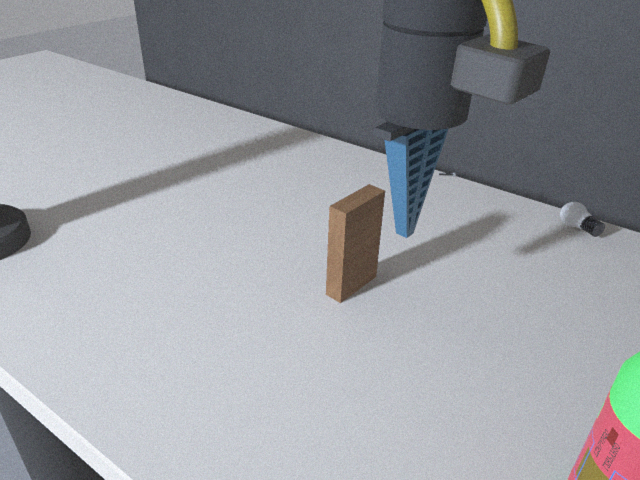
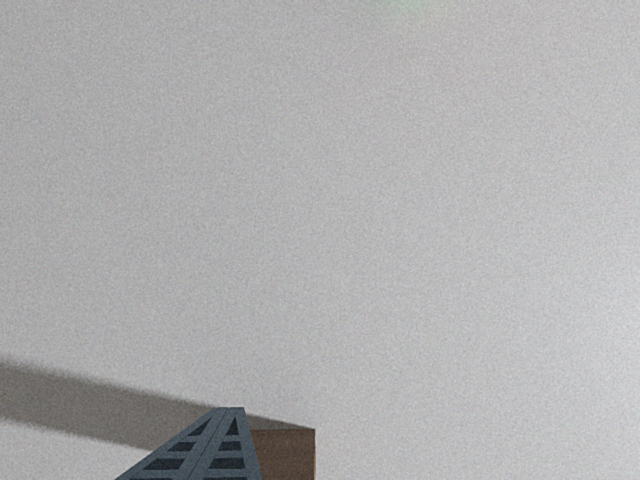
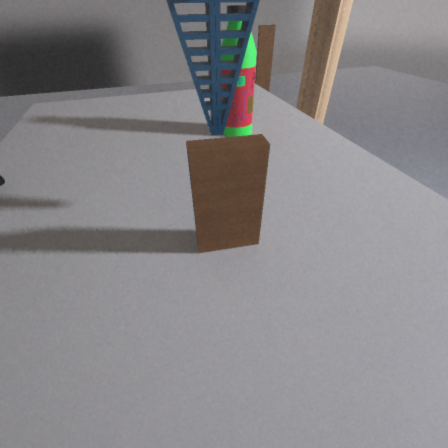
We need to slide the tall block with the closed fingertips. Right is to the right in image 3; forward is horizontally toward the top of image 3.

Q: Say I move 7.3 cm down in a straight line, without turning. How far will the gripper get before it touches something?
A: All the way
